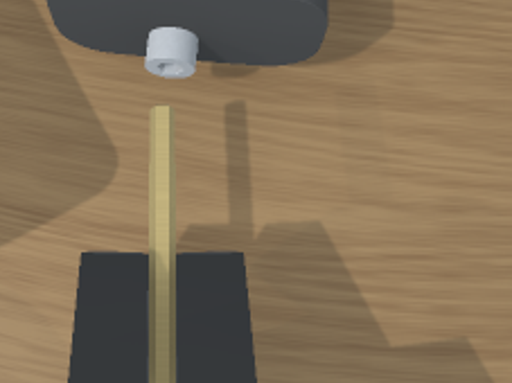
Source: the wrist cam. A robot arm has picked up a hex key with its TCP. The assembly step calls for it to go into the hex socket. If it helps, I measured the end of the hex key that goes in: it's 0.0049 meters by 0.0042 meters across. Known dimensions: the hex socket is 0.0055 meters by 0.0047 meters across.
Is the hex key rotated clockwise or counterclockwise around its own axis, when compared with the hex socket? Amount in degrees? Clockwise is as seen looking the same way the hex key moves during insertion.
Can't tell exactly from this view: probably between 37° clockwise and 5° counterclockwise. I'd look again from closer, or from another side.

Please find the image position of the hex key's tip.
(162,108)

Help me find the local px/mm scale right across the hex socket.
5.0

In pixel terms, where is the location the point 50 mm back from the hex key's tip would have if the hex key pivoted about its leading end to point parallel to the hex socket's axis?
(129,365)

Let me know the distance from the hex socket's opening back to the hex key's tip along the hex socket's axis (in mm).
9.2 mm

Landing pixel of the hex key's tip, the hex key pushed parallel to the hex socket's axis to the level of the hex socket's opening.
(167,65)

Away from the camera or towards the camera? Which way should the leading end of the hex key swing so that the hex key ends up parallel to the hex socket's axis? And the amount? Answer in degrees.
towards, 2°

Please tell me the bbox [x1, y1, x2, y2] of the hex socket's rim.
[157, 63, 182, 73]

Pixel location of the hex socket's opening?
(169,68)

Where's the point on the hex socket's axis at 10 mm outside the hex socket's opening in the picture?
(164,114)

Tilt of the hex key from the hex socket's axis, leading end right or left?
left

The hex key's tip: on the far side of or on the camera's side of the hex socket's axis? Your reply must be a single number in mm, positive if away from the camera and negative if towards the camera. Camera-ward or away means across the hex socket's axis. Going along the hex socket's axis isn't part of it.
-1.4
